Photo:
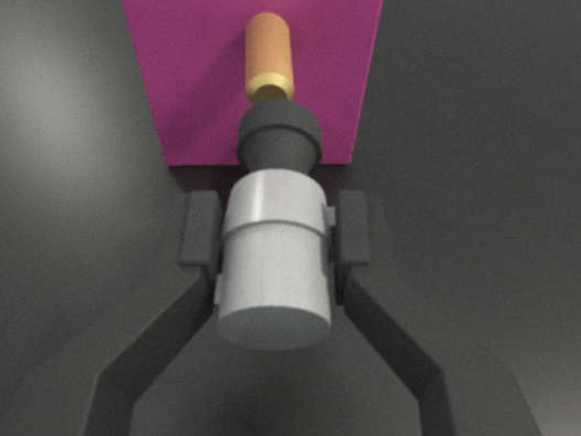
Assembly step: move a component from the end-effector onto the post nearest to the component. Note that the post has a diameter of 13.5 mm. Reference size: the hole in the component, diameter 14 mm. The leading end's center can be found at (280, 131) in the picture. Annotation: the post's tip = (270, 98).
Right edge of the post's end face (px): (287, 97)
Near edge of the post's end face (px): (269, 84)
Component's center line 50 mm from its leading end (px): (275, 299)
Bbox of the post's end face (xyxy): [253, 84, 287, 111]
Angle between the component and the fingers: 0°
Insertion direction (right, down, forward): [-0.08, -0.84, 0.54]
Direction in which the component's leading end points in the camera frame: [-0.02, -0.84, 0.54]
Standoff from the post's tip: 10.9 mm
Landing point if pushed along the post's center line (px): (278, 103)

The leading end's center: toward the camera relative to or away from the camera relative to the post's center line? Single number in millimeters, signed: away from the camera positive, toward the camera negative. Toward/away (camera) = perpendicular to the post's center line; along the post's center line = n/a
2.1

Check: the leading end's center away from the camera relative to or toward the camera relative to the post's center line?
Away

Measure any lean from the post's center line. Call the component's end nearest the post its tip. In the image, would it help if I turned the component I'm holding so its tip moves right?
No

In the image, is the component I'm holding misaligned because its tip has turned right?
Yes

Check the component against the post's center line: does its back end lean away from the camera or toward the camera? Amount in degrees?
0°

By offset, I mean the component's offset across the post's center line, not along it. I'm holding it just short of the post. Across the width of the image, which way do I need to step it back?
To the left.

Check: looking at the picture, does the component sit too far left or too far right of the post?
Too far right
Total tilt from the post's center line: 4°
